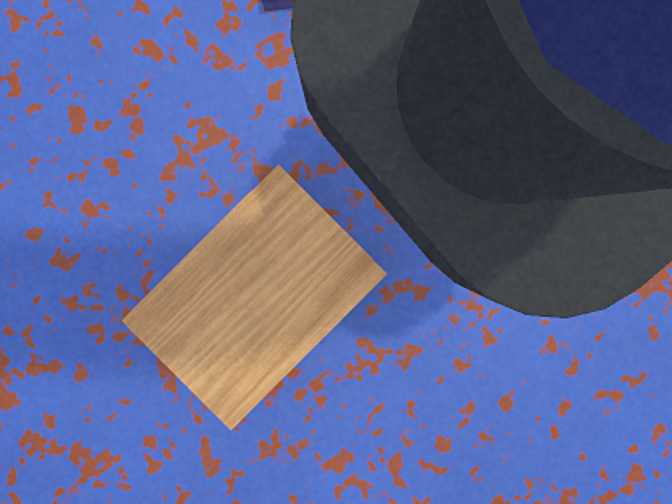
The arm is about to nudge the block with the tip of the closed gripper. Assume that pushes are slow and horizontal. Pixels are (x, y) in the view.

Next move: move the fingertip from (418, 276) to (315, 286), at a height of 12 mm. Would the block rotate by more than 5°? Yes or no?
Yes
